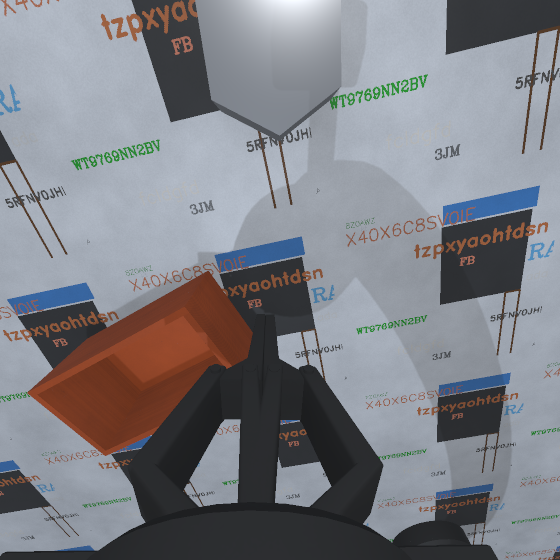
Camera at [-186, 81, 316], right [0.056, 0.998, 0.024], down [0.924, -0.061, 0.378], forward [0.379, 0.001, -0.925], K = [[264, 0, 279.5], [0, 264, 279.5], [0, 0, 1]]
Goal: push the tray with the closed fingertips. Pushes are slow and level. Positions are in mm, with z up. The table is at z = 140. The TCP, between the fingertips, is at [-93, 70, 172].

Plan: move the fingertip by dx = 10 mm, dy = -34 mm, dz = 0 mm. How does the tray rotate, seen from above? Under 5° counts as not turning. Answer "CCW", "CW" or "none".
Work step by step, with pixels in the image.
The push goes from [265, 330] to [214, 346].
In the image, it goes mostly left.
The center of mass is at [161, 356]. Projected to the push's height, it's at [155, 365].
The push's line passes through the center of mass.
Pushing left, through the center of mass, slides it with almost no turn.
Answer: none
